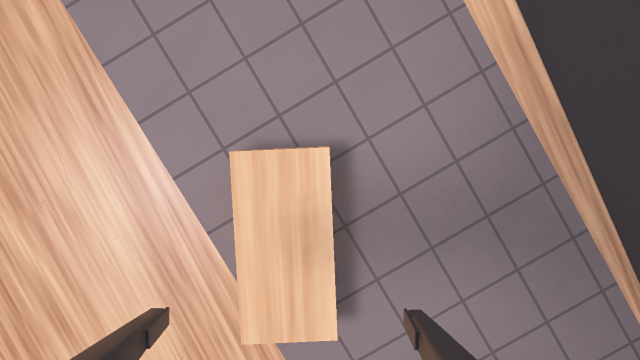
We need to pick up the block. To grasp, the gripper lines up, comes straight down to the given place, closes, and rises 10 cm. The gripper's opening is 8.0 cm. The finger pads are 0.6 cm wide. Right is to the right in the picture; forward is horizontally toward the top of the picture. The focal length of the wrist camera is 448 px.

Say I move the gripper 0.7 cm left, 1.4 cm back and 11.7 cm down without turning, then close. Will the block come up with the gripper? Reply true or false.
true
